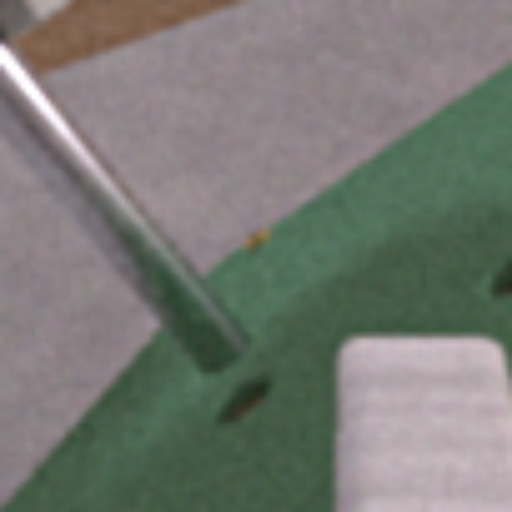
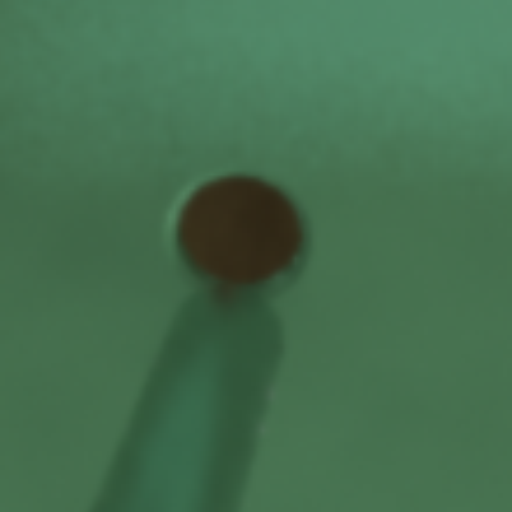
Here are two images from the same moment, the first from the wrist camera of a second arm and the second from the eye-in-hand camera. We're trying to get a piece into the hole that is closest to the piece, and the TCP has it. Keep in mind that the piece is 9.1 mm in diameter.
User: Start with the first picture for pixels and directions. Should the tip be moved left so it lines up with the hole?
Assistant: Yes
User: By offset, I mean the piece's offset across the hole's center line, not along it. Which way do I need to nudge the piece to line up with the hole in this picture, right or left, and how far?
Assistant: Left, 2.2 mm
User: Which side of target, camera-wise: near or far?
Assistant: Near.
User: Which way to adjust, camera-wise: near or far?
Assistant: Far.
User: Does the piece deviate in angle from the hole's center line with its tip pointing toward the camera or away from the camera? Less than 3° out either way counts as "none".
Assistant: none
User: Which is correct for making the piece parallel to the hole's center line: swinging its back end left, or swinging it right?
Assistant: Right
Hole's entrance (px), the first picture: (241, 399)
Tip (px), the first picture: (227, 356)
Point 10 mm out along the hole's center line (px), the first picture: (202, 348)
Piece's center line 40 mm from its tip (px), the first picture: (51, 143)
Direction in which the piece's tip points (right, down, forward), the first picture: [0.59, 0.74, 0.32]
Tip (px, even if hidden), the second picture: (228, 336)
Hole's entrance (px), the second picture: (238, 238)
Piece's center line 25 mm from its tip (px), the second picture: (178, 477)
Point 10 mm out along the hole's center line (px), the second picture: (226, 280)
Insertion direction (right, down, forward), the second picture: [0.02, -0.46, 0.89]
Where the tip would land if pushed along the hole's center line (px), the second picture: (237, 298)
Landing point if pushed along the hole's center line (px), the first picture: (260, 399)
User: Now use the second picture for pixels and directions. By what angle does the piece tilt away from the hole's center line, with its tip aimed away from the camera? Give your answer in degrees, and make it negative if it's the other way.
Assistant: -0.6
